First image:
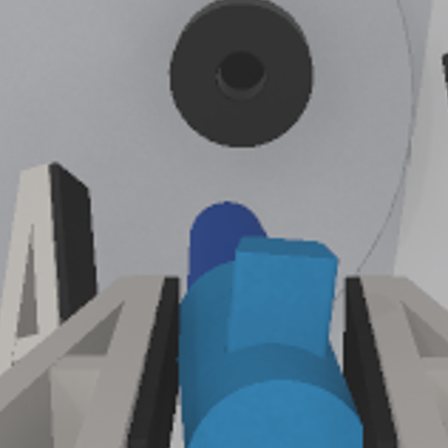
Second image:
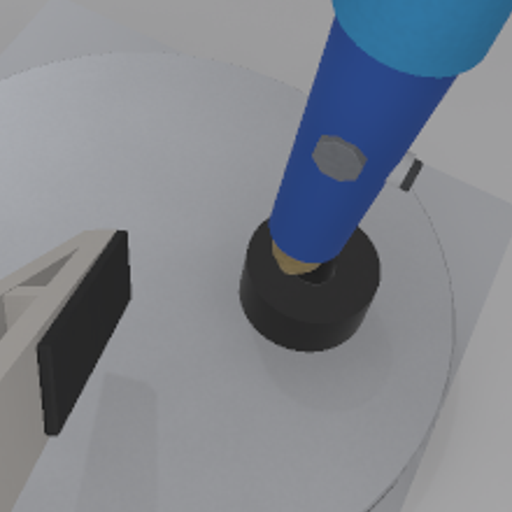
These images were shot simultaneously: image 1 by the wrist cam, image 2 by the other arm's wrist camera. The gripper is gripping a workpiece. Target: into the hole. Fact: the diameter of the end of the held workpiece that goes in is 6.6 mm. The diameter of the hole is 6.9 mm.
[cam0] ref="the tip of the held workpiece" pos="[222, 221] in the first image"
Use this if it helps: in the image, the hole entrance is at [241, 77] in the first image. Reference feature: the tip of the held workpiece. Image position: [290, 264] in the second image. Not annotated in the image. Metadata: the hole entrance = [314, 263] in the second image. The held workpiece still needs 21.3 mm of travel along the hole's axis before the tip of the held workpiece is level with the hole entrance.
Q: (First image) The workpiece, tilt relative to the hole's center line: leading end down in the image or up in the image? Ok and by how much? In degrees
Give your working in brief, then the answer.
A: Leading end at [222, 221]
50 mm back along its center line: [251, 345]
If it were straight, that would be at [209, 356]
The difference has a component of 10.0 px up in the image
At about 9.21 px/mm, that's 10.0 / 9.21 = 1.1 mm
Its back end leans asin(1.1 / 50) = 1° that way, so its leading end points down in the image
Answer: 1° down
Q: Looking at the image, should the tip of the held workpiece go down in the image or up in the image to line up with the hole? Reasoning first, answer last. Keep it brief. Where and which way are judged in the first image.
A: Leading end at [222, 221], hole at [241, 77]
Gap along the axis ≈ 21.3 mm
Pushed straight in, it lands at [226, 182]
Its miss has a component of 104.9 px down in the image
Scale that way ≈ 6.74 px/mm
Offset = 104.9 / 6.74 = 15.6 mm
Answer: Up
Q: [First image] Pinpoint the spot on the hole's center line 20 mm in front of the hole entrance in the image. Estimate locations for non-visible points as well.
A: [239, 104]
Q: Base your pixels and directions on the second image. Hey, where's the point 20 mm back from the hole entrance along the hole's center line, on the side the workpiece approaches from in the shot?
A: [340, 186]
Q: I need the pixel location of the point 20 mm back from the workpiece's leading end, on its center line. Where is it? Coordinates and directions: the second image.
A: [334, 173]
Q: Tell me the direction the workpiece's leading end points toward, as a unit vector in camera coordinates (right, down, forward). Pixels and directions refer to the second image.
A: [-0.24, 0.49, 0.84]
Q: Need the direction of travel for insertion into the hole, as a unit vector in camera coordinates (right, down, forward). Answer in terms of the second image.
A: [-0.16, 0.51, 0.85]
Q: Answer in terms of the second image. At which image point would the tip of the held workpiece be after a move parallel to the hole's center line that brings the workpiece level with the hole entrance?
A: [267, 341]
